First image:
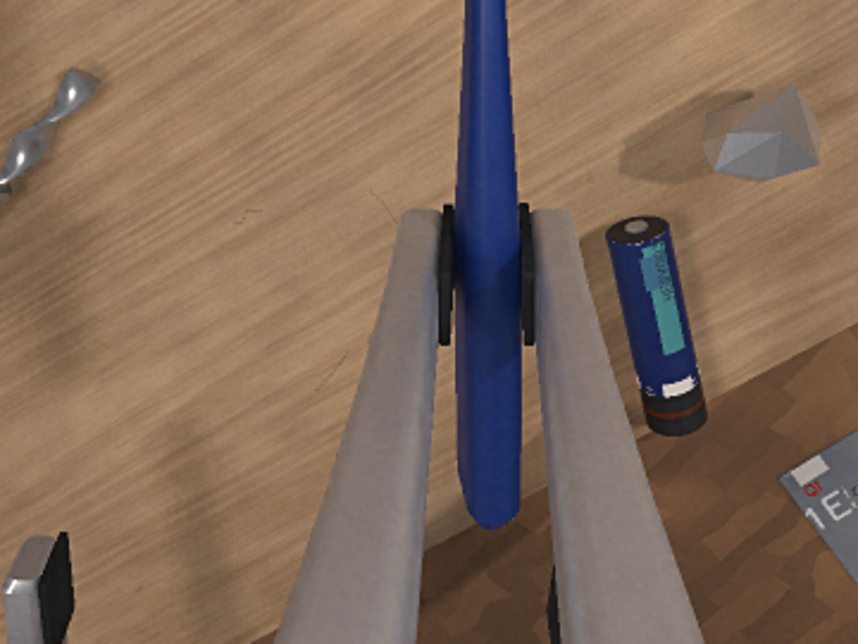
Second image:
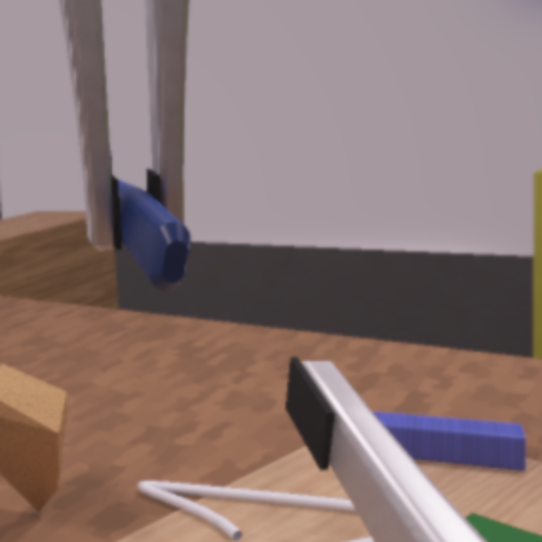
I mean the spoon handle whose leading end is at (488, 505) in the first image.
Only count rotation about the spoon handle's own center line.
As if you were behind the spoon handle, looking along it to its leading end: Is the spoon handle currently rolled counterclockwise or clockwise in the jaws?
Counterclockwise

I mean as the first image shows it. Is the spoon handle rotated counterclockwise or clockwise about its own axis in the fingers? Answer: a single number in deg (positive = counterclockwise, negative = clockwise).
12

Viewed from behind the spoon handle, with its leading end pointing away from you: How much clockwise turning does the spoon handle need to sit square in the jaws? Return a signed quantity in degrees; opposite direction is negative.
12

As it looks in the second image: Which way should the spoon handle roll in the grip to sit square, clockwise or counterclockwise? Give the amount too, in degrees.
12° counterclockwise
